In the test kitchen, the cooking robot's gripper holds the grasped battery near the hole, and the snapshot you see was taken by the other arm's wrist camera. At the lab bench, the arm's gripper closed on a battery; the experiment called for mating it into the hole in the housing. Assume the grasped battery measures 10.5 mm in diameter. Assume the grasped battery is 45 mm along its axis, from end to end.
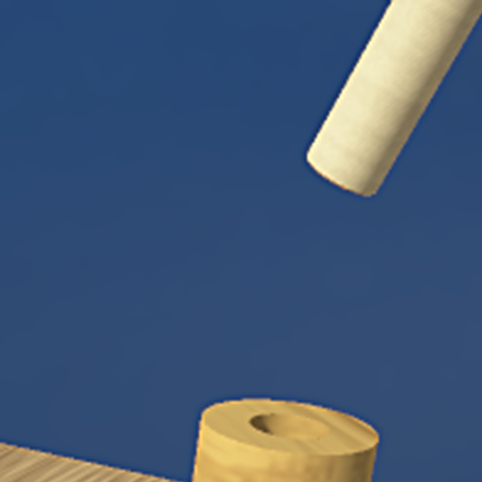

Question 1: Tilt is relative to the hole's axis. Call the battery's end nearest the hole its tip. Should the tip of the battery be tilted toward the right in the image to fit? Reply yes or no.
yes

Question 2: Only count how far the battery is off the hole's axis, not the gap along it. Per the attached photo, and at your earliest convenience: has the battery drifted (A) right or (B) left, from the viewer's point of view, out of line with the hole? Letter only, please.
A

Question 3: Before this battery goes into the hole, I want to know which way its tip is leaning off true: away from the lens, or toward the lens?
Away from the lens

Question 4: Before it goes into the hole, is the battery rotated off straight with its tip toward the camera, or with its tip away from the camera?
It's rotated with its tip away from the camera.
